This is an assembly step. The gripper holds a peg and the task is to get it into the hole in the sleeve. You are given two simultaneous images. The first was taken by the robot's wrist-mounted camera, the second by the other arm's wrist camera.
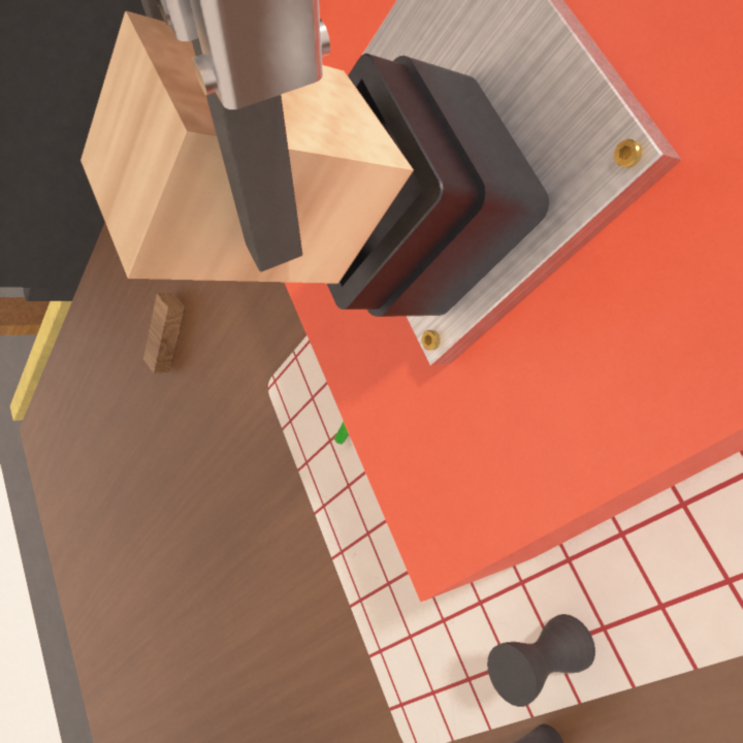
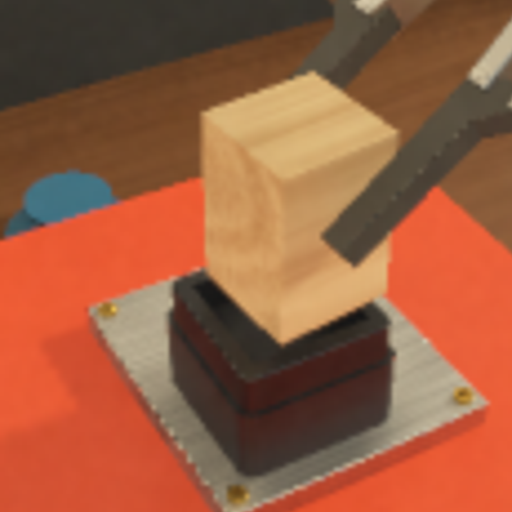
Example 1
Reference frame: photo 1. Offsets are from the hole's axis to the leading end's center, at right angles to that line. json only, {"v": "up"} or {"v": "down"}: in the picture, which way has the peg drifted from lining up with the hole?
{"v": "up"}
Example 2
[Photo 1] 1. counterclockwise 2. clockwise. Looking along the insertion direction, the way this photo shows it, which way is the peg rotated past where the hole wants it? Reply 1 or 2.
1
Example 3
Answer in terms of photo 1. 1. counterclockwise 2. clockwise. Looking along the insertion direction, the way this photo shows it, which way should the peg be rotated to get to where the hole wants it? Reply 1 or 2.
2
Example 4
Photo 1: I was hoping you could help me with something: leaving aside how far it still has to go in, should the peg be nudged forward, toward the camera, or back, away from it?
back
